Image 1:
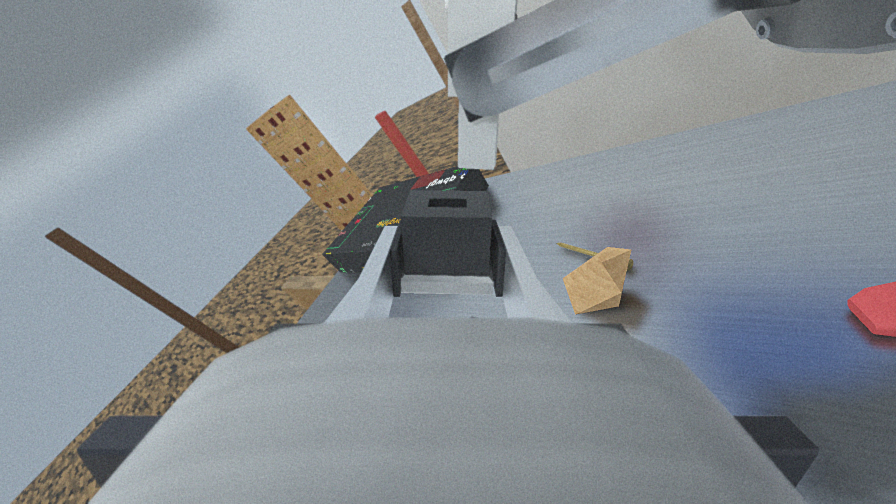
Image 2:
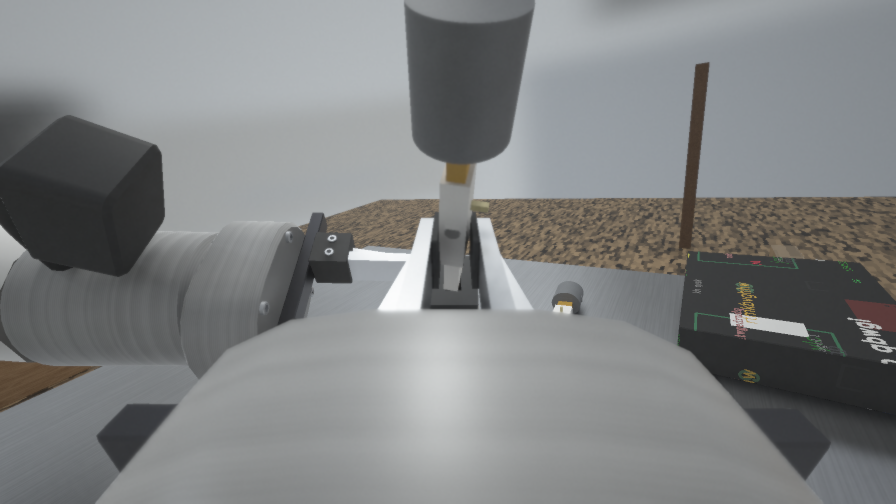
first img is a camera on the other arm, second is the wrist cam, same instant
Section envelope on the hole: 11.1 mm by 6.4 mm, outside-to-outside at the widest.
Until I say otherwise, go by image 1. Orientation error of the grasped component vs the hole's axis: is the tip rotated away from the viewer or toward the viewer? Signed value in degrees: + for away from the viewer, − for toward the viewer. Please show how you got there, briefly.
If it were straight, the grasped component would be seen about 73° from end-on
It's seen about 75° from end-on
Its tail end leans 75 - 73 = 2° away from the viewer, so its tip points toward the viewer
So: -2
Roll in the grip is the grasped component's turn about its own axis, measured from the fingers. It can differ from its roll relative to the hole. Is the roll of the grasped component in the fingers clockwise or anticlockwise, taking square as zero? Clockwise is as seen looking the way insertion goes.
Clockwise
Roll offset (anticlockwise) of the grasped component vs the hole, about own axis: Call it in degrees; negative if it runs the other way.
-10
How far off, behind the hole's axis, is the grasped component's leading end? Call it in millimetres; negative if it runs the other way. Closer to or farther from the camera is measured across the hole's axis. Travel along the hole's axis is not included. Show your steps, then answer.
Image 1: tip at [477, 166], hole at [447, 202]
Image 2: tip at [452, 280], hole at [453, 279]
Let g be the gap along the axis, d the offset away from image 1's camera, and s the offset to the right in image 1
s ≈ 8.1 mm
In image 1 it looks 9.8 mm out along the axis: 0.92 g + 0.38 d - 0.02 s = 9.8
In image 2 it looks -0.1 mm across the axis (right is positive): 1.0 d - 0.01 s = -0.1
Solving: g = 10.8 mm, d = 0.0 mm
So: 0.0
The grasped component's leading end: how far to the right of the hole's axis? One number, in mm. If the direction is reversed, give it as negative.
8.1
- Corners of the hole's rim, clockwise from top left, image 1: [429, 198], [466, 198], [466, 207], [427, 206]
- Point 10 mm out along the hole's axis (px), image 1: [447, 168]
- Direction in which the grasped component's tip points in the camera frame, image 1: [0.00, 0.88, 0.47]
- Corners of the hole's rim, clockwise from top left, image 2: [445, 268], [460, 268], [461, 290], [445, 290]
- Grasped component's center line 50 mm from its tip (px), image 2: [459, 168]
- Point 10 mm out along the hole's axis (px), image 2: [453, 263]
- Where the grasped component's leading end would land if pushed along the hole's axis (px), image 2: [453, 295]
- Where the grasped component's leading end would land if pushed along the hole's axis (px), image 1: [475, 203]
